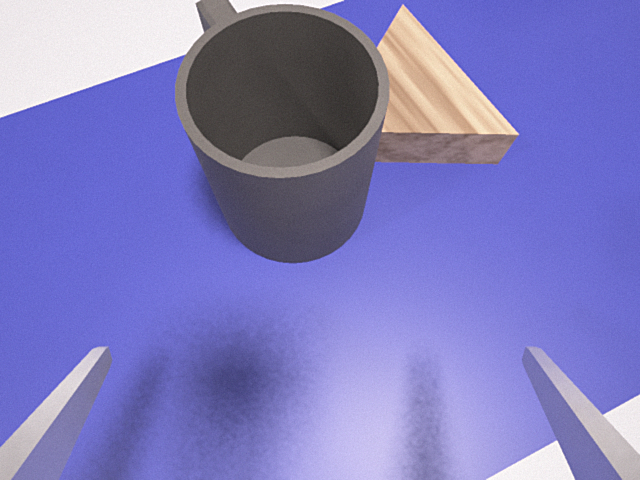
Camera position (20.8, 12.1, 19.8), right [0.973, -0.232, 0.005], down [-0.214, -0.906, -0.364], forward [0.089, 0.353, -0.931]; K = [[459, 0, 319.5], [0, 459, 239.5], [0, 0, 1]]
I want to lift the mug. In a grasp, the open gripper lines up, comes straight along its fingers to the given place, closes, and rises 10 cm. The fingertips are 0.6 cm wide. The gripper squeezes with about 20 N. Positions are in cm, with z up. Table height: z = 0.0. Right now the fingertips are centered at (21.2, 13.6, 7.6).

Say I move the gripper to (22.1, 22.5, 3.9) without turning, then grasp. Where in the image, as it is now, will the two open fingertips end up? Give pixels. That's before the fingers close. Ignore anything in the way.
(156, 143) and (419, 143)

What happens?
It's held firmly, and lifts cleanly.
